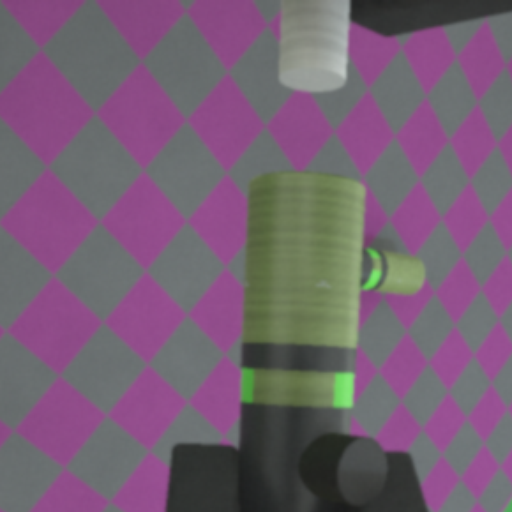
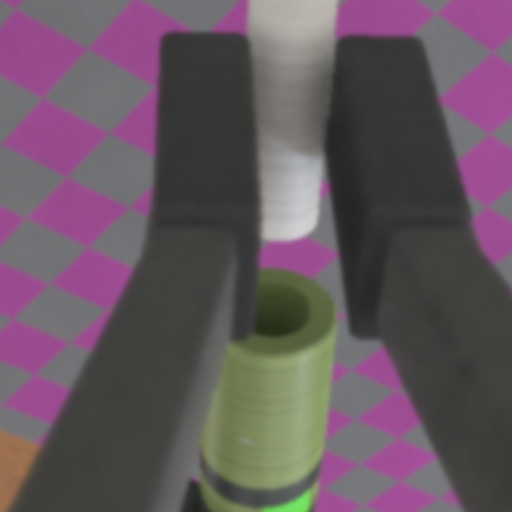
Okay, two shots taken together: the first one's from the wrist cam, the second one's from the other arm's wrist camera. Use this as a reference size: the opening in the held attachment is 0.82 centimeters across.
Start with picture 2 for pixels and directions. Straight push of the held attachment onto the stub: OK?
Yes. It's lined up and straight, so guide it straight on.
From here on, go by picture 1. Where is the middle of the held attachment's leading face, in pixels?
(306, 185)
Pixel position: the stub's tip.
(312, 80)
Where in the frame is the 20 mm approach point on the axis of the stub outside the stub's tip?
(303, 259)
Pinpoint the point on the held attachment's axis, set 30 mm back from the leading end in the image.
(294, 445)
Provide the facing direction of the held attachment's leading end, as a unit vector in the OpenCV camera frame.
[0.05, -1.00, -0.09]
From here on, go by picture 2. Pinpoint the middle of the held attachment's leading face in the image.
(271, 308)
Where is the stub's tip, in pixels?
(277, 215)
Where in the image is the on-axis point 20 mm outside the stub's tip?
(266, 370)
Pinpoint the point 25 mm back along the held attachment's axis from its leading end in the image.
(259, 481)
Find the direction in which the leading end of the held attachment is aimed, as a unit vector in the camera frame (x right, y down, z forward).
[0.07, -0.88, -0.48]
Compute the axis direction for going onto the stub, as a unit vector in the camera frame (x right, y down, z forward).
[0.07, -0.88, -0.48]
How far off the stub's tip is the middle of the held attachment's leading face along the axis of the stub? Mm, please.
11.6 mm
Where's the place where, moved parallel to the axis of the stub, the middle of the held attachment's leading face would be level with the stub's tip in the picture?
(277, 215)
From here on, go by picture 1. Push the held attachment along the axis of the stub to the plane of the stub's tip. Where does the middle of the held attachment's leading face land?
(312, 80)
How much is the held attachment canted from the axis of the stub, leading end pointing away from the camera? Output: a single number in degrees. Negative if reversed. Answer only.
0
